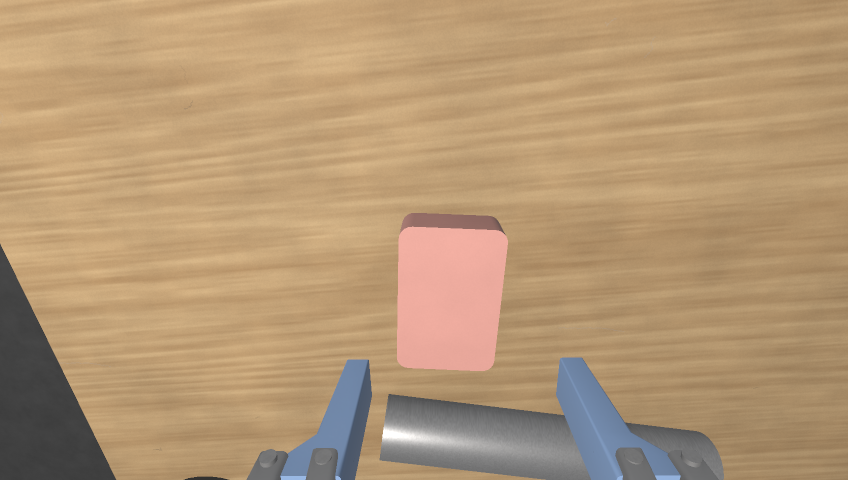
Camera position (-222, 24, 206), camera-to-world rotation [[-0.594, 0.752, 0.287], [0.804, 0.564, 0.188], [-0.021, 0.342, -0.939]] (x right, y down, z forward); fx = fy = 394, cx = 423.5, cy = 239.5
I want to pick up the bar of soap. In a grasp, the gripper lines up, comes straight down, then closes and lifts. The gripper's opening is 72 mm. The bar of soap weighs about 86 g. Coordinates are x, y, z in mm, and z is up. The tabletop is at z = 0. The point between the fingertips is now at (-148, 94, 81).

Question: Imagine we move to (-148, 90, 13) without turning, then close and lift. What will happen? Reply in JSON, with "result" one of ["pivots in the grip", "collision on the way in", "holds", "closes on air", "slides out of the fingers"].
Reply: {"result": "holds"}

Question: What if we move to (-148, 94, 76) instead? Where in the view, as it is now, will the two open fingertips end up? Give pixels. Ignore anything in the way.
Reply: (371, 368) and (552, 367)

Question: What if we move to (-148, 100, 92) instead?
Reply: (378, 404) and (577, 403)
